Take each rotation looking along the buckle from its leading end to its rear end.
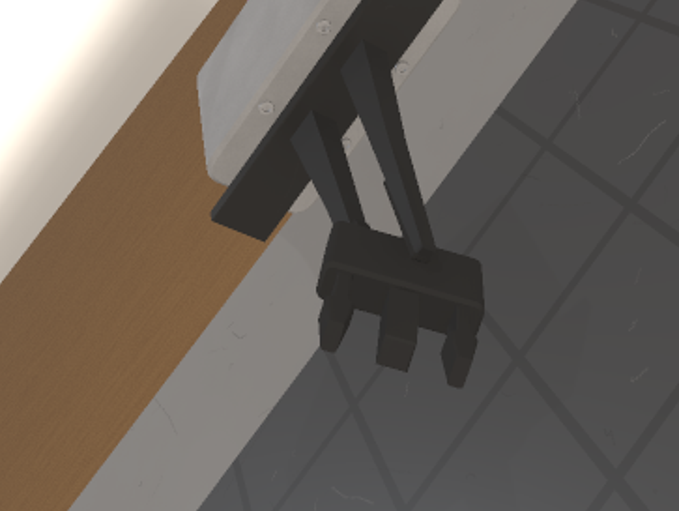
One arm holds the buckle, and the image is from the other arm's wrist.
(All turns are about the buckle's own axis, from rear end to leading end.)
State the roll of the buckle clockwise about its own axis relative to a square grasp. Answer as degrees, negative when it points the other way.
-19
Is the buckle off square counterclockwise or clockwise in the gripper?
counterclockwise
